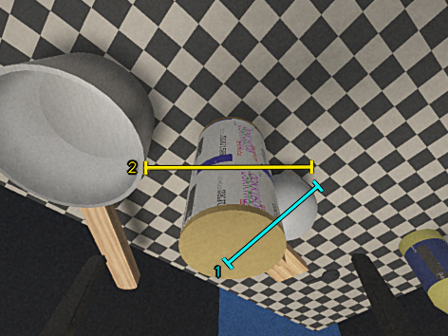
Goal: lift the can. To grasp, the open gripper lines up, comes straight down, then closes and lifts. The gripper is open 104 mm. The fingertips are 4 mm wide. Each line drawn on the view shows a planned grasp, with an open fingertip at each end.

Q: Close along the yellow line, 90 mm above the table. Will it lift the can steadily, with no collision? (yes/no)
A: no
